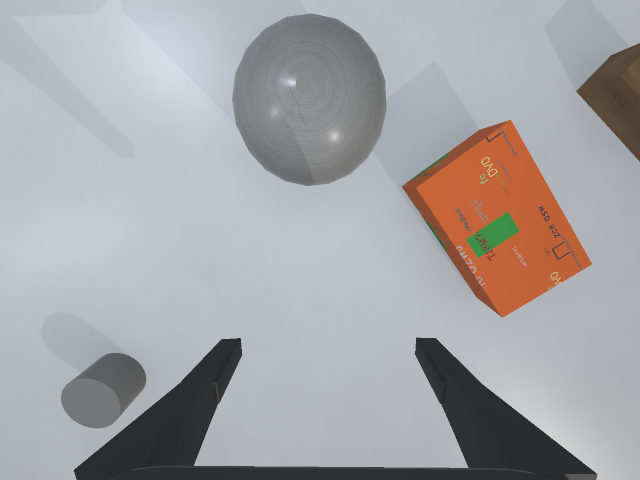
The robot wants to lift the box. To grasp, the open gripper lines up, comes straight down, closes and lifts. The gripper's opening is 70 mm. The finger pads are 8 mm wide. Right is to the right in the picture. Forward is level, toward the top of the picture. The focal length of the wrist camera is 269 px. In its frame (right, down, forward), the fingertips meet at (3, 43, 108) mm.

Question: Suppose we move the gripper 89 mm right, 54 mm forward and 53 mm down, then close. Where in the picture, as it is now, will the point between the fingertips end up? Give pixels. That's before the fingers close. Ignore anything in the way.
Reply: (491, 201)

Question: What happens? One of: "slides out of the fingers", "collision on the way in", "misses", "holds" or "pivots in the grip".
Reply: collision on the way in

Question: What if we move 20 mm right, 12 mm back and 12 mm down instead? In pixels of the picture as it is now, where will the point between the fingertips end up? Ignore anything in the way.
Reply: (370, 354)

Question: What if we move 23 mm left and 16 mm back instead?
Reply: (273, 378)

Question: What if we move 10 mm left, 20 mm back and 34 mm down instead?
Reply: (308, 340)
